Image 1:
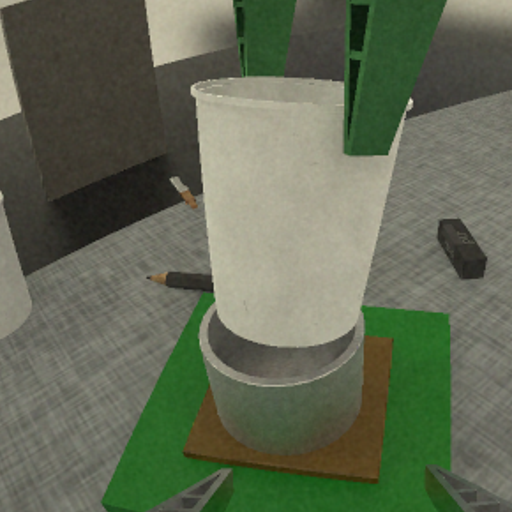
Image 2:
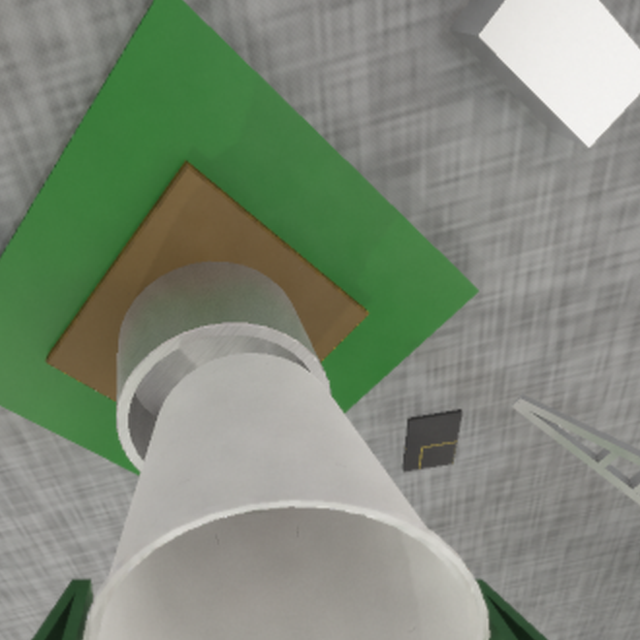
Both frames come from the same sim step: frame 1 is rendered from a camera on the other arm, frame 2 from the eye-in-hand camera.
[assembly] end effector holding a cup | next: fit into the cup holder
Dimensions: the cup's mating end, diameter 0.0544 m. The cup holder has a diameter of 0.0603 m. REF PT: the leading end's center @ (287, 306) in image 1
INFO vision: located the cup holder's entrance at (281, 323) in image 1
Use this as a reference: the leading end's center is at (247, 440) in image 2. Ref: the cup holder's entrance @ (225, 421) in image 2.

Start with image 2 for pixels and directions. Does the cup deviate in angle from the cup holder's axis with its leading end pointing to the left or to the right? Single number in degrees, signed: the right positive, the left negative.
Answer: 3
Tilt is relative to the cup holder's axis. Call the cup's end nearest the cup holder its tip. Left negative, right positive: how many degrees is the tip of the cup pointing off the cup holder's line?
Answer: 3°
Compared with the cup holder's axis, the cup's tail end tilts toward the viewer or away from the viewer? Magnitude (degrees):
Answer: toward, 10°
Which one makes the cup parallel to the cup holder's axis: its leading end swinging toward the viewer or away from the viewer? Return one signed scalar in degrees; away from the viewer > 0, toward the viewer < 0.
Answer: -10
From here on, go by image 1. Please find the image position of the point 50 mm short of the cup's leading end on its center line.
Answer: (295, 179)
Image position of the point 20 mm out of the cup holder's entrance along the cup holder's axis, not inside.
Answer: (277, 283)
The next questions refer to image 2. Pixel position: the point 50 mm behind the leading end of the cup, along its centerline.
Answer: (264, 549)
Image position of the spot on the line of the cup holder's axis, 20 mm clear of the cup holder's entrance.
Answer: (233, 462)
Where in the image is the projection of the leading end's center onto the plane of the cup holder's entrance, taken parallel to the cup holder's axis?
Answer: (241, 416)
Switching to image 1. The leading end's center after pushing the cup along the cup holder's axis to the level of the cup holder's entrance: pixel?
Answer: (289, 329)
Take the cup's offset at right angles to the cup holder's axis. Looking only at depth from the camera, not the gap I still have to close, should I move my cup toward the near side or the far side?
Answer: Toward the far side.
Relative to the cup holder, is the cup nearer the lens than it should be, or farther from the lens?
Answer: Nearer
